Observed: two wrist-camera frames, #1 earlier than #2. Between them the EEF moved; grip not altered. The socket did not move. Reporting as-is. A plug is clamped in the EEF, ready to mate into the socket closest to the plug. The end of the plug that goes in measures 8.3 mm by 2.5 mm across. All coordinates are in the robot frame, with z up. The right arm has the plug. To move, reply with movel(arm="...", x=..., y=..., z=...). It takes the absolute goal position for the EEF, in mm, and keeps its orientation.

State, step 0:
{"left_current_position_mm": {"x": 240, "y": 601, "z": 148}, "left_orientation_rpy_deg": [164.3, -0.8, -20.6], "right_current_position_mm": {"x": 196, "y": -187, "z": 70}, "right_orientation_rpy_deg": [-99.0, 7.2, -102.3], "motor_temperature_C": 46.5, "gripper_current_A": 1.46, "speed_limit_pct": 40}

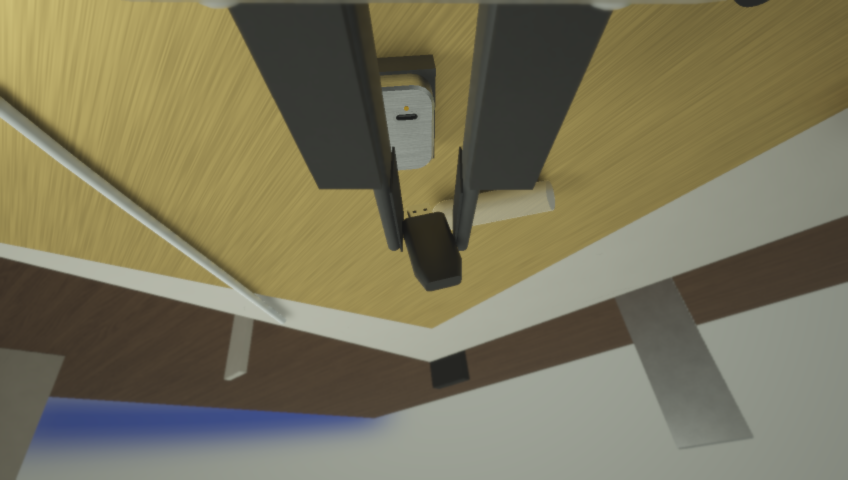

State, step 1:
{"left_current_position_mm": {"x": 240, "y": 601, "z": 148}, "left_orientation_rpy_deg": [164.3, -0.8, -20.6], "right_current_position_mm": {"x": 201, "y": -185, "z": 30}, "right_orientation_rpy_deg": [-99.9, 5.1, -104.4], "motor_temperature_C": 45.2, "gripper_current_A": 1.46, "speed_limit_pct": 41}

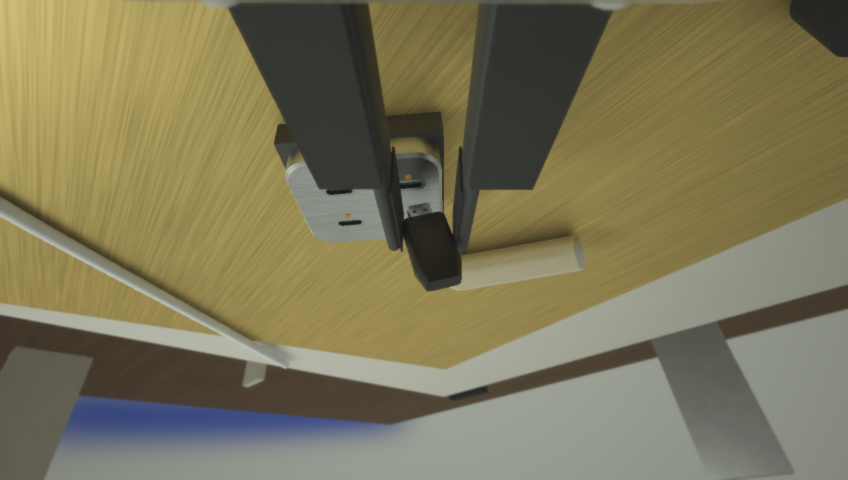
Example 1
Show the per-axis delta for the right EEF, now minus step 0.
{"x": 5, "y": 2, "z": -40}
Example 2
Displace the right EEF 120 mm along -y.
movel(arm="right", x=201, y=-305, z=30)
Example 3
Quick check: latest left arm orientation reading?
[164.3, -0.8, -20.6]
